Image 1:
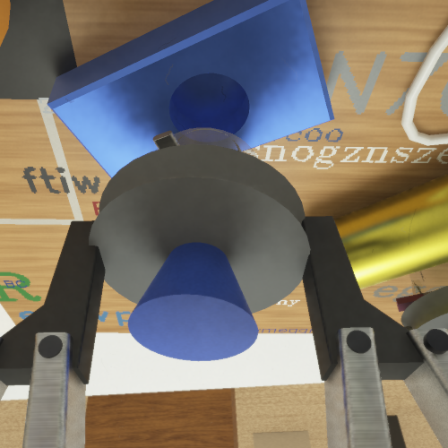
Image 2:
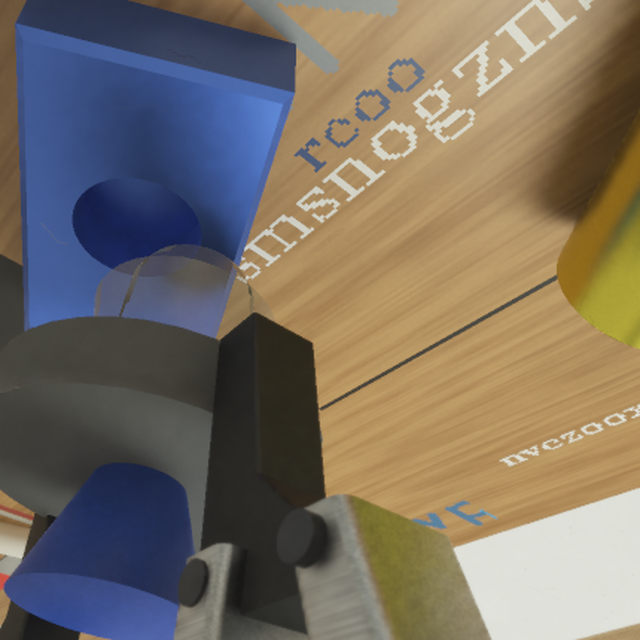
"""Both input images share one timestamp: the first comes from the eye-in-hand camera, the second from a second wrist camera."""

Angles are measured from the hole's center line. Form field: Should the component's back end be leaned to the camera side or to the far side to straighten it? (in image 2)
The back end should be leaned 2° to the camera side.
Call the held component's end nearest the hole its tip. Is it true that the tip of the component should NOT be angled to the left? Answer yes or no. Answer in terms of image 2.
no
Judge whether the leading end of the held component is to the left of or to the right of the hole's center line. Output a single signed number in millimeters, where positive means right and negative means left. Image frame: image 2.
+12.0
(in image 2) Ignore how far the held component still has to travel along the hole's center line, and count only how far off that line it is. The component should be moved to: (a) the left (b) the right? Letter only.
a
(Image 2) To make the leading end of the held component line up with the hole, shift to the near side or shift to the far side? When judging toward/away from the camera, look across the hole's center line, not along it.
near side
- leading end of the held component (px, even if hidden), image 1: (206,156)
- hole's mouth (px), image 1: (209,110)
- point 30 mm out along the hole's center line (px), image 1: (212,185)
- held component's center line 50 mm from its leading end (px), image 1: (195,290)
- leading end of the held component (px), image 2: (196,283)
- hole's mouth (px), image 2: (137,230)
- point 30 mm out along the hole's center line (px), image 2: (107,365)
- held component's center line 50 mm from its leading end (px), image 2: (125,539)
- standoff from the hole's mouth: 3.8 mm
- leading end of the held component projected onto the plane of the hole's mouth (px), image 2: (198,269)
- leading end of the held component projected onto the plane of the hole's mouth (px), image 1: (206,147)
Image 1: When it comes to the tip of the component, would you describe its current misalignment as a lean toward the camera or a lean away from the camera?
Away
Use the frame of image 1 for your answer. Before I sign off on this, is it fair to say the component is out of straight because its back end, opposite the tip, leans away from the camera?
No
